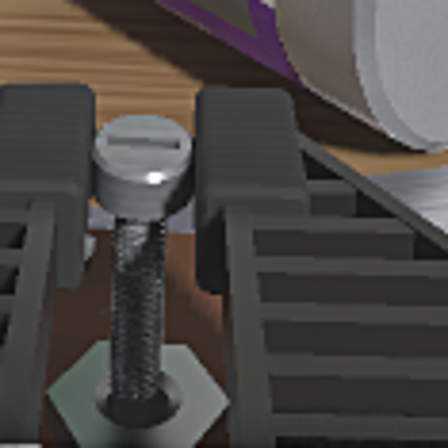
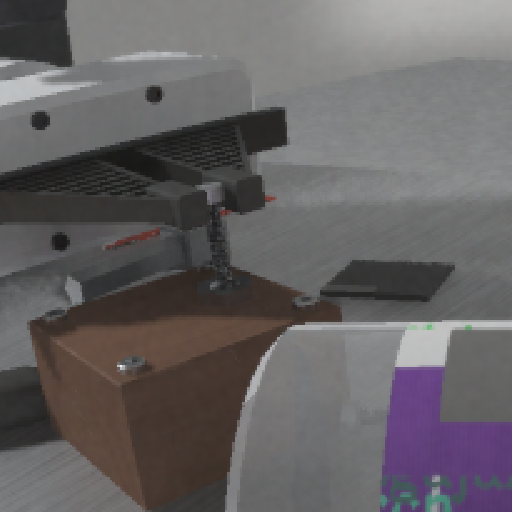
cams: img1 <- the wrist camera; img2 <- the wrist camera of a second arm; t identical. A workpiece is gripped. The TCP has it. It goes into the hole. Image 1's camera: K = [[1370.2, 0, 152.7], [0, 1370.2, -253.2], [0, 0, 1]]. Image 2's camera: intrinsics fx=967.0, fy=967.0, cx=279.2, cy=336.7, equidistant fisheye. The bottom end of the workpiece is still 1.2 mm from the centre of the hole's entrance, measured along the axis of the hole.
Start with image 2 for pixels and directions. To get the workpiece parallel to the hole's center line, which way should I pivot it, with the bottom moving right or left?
left
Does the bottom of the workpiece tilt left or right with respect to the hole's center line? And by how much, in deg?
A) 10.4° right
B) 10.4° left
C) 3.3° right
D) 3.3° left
C
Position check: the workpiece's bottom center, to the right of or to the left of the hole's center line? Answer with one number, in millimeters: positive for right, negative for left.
0.4
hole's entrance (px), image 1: [138, 396]
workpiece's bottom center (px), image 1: [134, 382]
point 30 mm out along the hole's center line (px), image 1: [148, 42]
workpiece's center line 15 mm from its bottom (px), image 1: [140, 223]
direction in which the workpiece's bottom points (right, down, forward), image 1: [-0.04, 0.94, 0.35]
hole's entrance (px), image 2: [224, 284]
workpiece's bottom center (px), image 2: [224, 279]
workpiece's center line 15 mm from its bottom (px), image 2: [212, 216]
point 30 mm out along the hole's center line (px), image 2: [206, 157]
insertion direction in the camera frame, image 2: [0.12, 0.92, 0.38]
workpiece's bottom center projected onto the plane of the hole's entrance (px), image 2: [225, 284]
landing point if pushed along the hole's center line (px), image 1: [133, 395]
